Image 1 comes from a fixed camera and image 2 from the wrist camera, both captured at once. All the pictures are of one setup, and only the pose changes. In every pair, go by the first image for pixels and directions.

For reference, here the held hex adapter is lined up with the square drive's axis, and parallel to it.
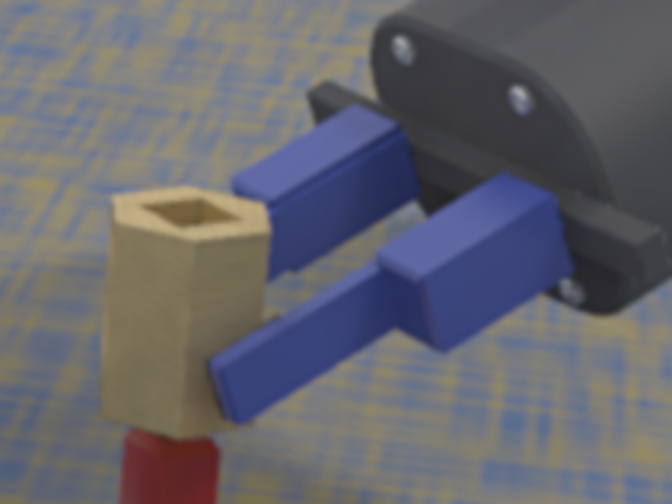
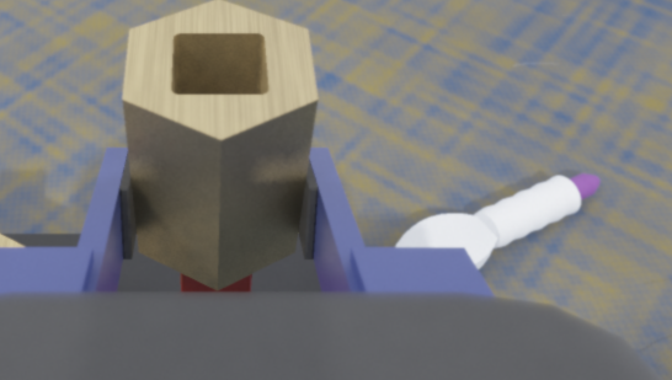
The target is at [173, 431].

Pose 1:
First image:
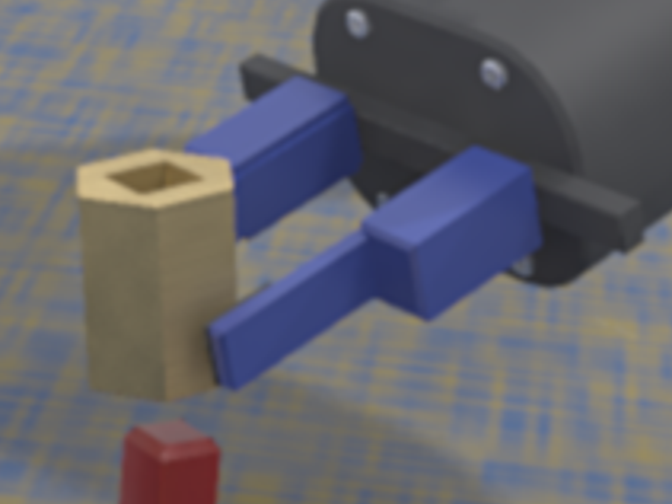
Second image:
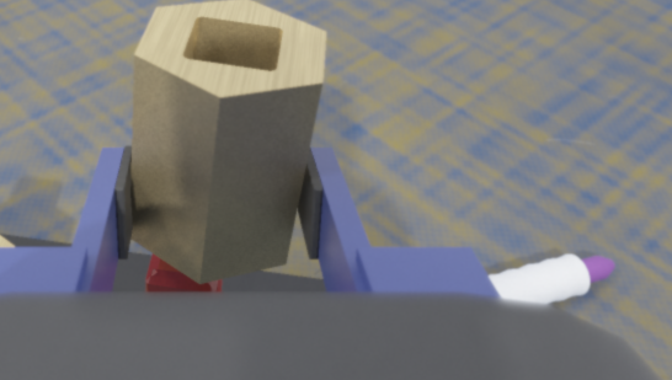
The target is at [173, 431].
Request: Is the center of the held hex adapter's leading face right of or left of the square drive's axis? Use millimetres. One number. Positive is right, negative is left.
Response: -2.5
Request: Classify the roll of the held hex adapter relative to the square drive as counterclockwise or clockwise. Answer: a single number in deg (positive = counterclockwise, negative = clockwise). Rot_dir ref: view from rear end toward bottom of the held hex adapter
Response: 0
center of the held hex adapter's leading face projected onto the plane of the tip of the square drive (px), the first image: [159, 422]

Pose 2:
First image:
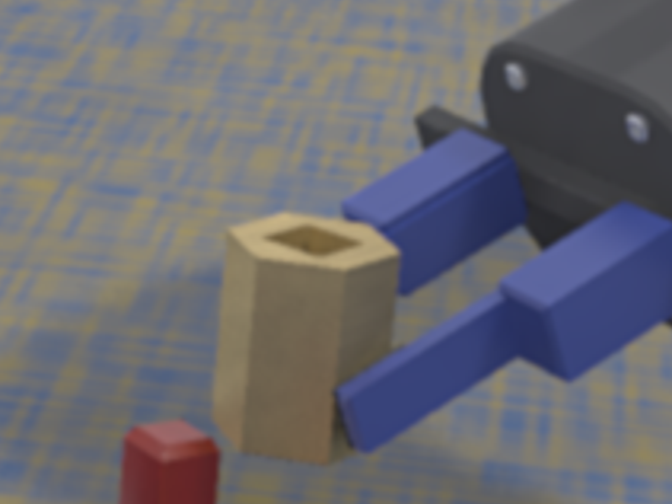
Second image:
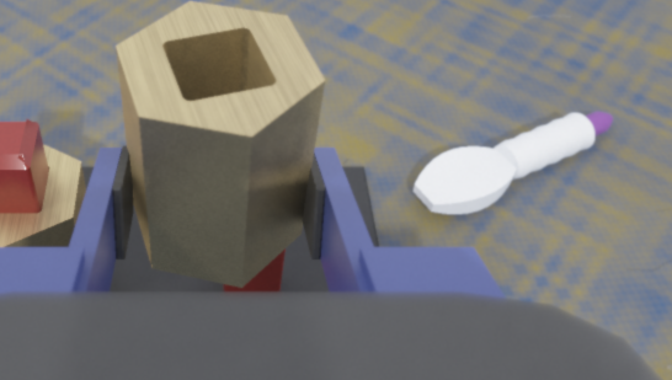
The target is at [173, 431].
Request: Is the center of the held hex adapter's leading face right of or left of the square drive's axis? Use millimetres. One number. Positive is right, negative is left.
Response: 21.0
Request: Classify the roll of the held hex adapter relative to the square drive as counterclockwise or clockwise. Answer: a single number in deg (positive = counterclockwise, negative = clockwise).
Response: 16
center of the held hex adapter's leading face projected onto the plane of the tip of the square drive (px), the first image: [296, 434]

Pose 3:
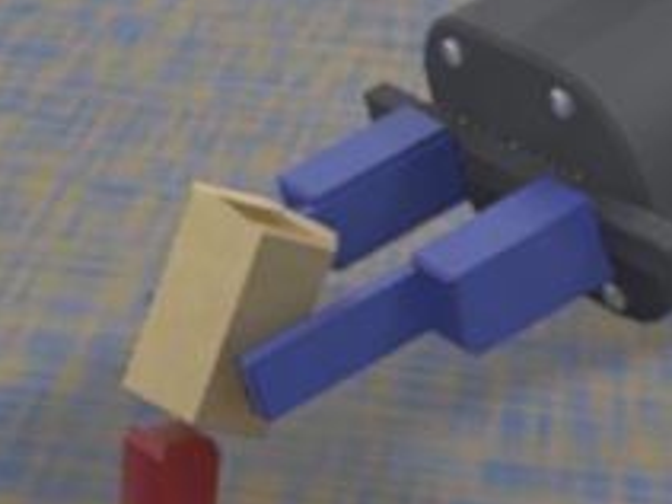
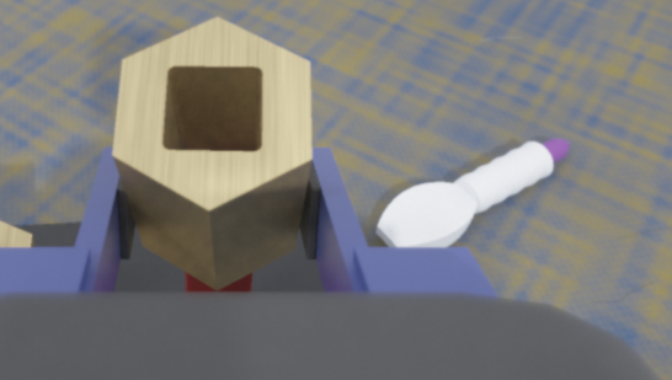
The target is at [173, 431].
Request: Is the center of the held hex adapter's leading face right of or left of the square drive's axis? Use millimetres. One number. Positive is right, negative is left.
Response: 3.4
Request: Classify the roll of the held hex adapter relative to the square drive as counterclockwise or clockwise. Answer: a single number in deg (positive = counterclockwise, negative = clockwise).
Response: -7
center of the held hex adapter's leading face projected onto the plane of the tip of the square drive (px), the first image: [193, 428]

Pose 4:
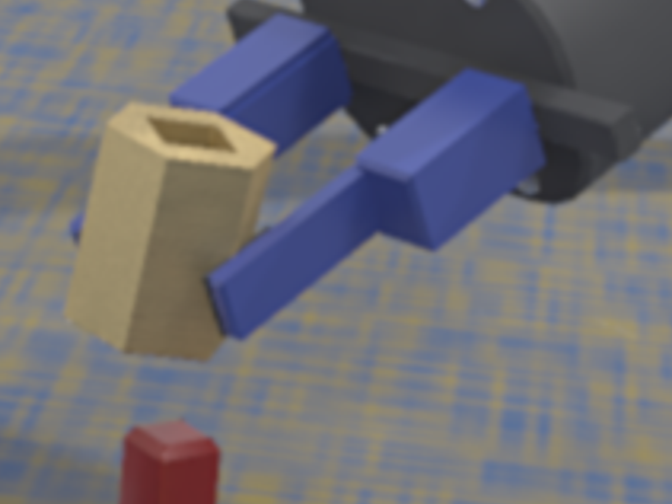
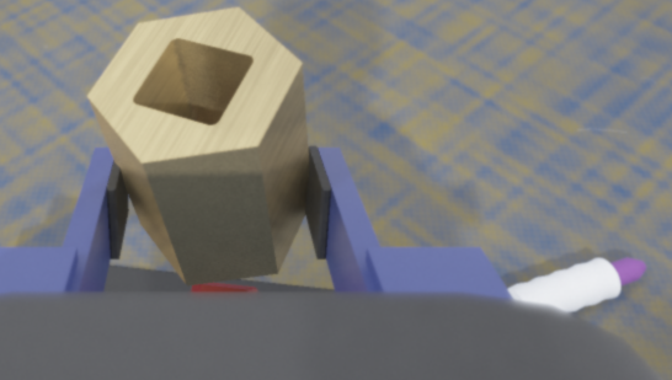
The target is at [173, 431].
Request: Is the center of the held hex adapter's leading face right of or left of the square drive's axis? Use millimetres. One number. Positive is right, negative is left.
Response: -5.8
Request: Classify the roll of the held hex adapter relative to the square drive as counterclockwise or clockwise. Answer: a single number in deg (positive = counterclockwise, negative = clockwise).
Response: -18
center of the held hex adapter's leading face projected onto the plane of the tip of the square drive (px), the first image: [138, 436]

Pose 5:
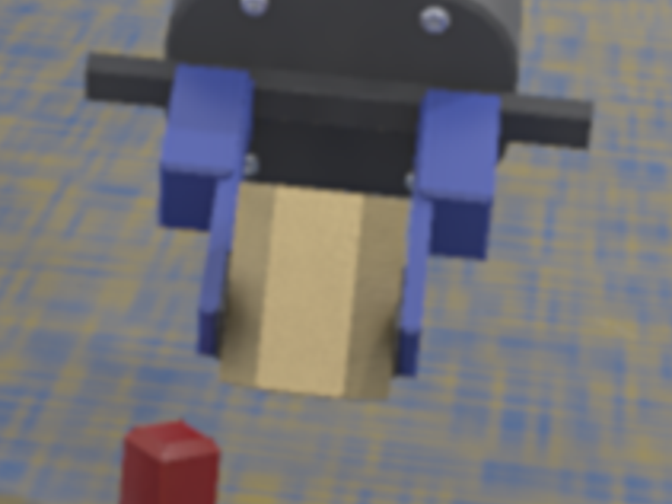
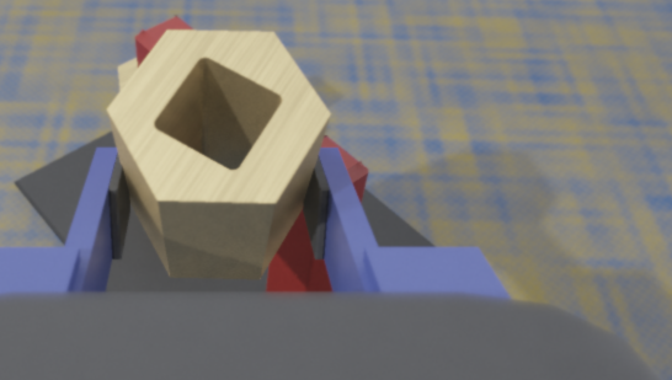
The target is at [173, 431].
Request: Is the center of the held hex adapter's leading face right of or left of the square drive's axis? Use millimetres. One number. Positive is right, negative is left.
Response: 21.7
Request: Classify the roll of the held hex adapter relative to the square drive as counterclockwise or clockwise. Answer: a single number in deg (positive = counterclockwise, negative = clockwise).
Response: 20
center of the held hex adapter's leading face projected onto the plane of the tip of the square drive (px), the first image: [301, 414]
